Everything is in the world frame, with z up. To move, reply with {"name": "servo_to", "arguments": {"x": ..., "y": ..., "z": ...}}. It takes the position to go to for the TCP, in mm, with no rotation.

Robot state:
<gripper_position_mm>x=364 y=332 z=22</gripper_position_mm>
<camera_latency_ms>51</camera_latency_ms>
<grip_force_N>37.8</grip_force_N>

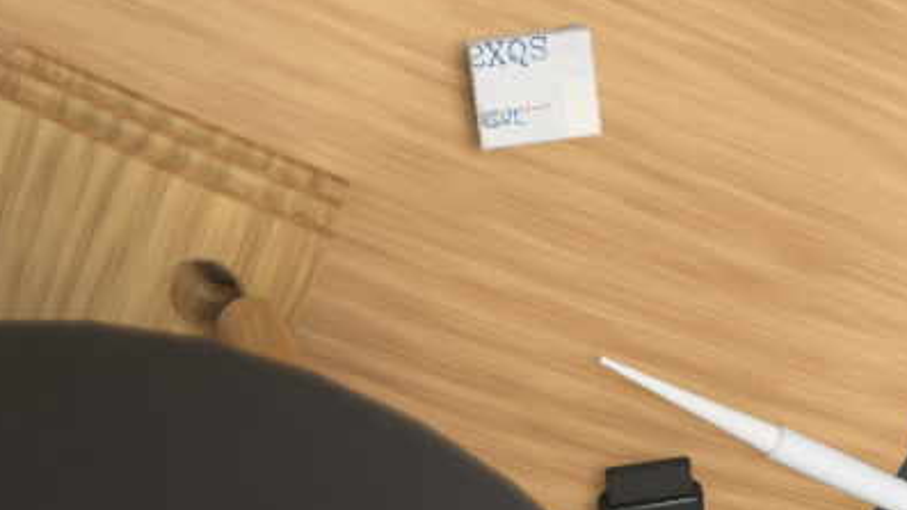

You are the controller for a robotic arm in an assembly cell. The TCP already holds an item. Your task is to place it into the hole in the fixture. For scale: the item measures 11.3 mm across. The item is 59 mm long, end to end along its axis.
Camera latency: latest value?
51 ms

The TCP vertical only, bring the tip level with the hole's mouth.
{"name": "servo_to", "arguments": {"x": 364, "y": 332, "z": 17}}
